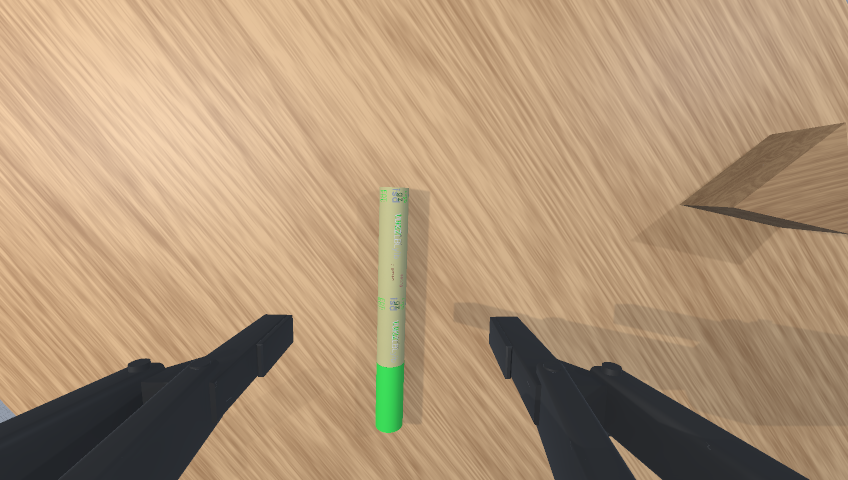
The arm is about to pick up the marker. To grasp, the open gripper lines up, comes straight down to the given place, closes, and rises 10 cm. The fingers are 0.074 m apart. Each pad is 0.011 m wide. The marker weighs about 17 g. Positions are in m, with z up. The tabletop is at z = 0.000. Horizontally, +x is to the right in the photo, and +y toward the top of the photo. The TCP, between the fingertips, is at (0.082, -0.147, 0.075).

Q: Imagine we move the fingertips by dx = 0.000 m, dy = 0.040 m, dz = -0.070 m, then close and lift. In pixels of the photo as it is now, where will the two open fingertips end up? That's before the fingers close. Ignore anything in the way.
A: (333, 211) and (466, 213)

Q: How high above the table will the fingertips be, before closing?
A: 0.005 m

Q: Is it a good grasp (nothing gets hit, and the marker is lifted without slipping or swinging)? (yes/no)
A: yes
